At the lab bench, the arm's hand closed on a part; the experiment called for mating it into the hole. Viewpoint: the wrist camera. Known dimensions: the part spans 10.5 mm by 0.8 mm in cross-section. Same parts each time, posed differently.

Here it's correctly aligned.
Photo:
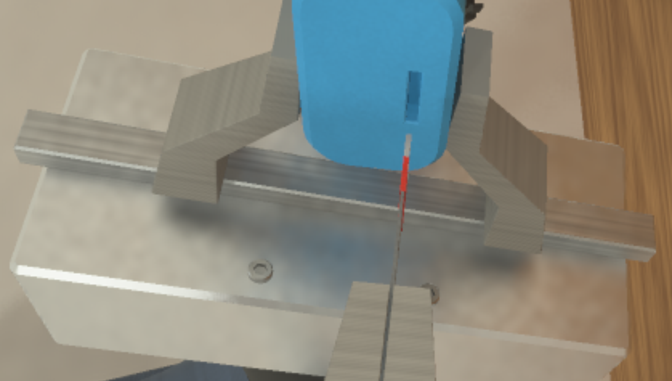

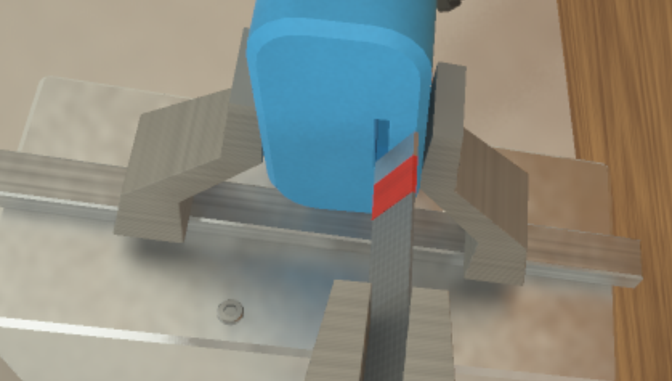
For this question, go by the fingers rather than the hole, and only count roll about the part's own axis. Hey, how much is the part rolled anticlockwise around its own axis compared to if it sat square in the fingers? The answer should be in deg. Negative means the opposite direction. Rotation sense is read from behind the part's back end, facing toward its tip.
-31.3

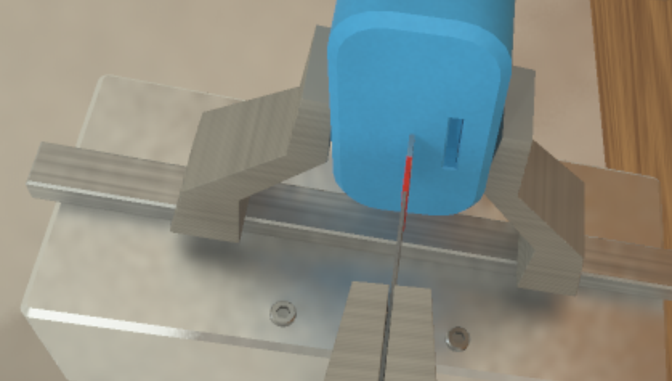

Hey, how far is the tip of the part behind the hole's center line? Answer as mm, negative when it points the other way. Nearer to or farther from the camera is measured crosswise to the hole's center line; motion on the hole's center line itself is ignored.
3.7

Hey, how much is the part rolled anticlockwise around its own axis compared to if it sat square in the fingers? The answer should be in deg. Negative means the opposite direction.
0.0

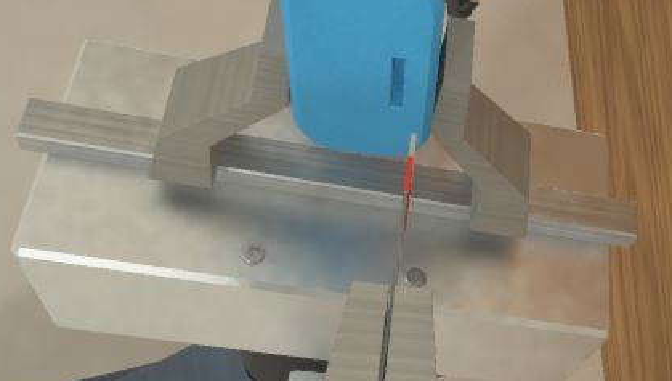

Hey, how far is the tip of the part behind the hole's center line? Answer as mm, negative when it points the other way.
-4.1

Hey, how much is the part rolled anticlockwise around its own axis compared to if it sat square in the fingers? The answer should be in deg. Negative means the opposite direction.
0.0
